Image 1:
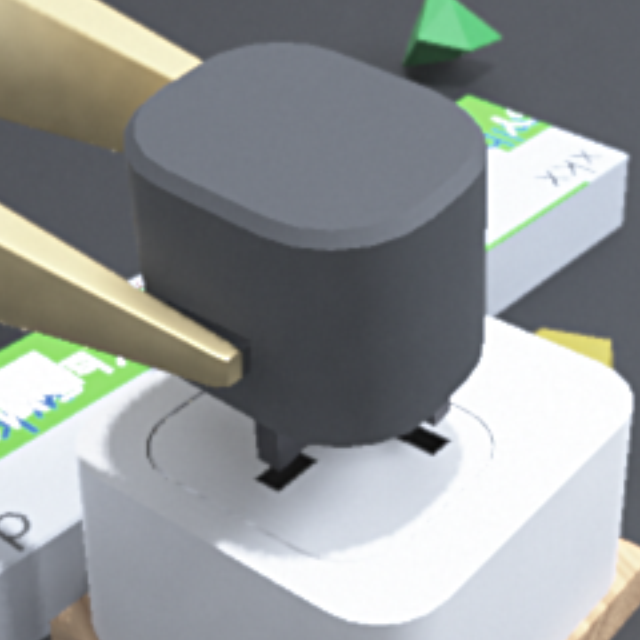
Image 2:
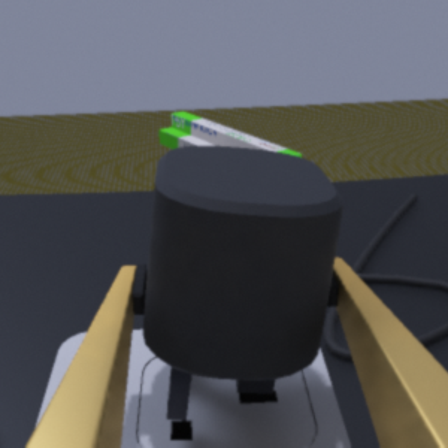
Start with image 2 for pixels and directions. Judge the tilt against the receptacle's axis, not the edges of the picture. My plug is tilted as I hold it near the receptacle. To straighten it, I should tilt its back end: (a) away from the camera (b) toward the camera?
b
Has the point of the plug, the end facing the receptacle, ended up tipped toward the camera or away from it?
Toward the camera
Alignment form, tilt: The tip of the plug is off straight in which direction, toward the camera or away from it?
The tip is off straight by 3° toward the camera.
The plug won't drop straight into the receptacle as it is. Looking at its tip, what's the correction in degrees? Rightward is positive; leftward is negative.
+7°
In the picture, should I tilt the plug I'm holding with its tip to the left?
No
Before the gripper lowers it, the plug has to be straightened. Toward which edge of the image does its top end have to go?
Left
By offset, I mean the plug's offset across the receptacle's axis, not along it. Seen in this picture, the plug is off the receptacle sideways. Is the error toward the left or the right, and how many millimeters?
Toward the left, 0.9 mm
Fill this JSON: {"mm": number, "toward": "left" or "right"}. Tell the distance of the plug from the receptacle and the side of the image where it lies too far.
{"mm": 0.9, "toward": "left"}
